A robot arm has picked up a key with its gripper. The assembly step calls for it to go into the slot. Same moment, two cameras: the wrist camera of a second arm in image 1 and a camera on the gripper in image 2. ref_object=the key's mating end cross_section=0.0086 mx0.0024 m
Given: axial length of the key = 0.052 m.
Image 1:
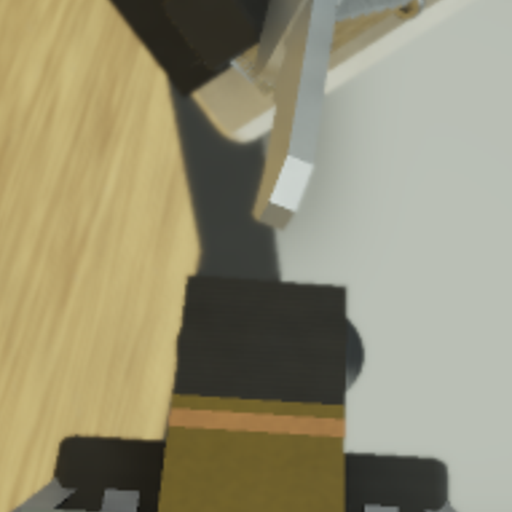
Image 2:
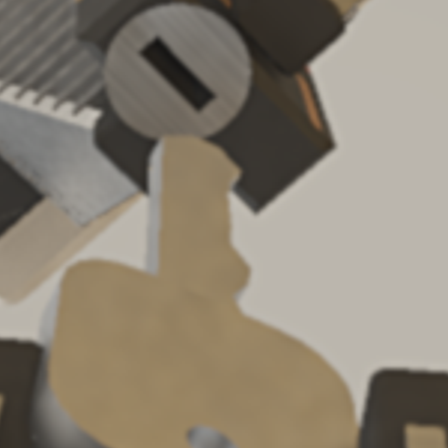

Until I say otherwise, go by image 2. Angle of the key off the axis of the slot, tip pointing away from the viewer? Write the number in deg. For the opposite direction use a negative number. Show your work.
If it were straight, the key would be seen about 23° from end-on
It's seen about 25° from end-on
Its rear end leans 25 - 23 = 2° away from the viewer, so its tip points toward the viewer
So: -2
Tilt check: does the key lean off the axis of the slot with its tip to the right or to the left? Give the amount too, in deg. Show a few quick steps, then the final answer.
Tip at (199, 152)
30 mm back along its center line: (201, 324)
If it were straight, that would be at (223, 309)
The difference has a component of 24.2 px to the left
At about 13.41 px/mm, that's 24.2 / 13.41 = 1.8 mm
Its rear end leans asin(1.8 / 30) = 3° that way, so its tip points to the right
So: Right, 3°
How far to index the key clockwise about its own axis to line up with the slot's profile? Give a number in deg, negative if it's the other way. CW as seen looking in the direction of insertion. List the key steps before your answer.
Across its tip, its midline runs from (187, 146) to (212, 158)
Matched to the slot, that would run from (190, 143) to (209, 162)
So it's rolled about 21° anticlockwise
So: 21
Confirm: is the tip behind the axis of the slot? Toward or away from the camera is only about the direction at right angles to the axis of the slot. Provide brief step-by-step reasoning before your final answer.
Image 2: tip at (199, 152), slot at (177, 74)
Image 1: tip at (276, 216), slot at (270, 354)
Let g be the gap along the axis, d the offset away from image 2's camera, and s the offset to the right in image 2
s ≈ 1.0 mm
In image 2 it looks 7.2 mm out along the axis: 0.35 g + 0.94 d - 0.01 s = 7.2
In image 1 it looks 11.9 mm out along the axis: 0.73 g - 0.56 d - 0.39 s = 11.9
Solving: g = 17.7 mm, d = 1.1 mm
So: Yes
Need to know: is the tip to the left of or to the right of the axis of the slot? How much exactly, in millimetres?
Right, 1.0 mm
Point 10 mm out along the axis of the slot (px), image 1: (275, 265)
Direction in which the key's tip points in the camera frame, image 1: [-0.07, 0.73, -0.68]
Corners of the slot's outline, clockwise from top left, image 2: (136, 52), (157, 34), (218, 96), (197, 113)
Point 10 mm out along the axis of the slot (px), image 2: (182, 111)
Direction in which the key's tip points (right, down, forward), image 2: [-0.07, -0.49, 0.87]
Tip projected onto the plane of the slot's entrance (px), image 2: (189, 84)
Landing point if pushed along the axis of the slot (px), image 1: (266, 368)
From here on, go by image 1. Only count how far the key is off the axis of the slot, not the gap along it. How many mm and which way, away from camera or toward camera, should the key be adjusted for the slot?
1.5 mm toward the camera.
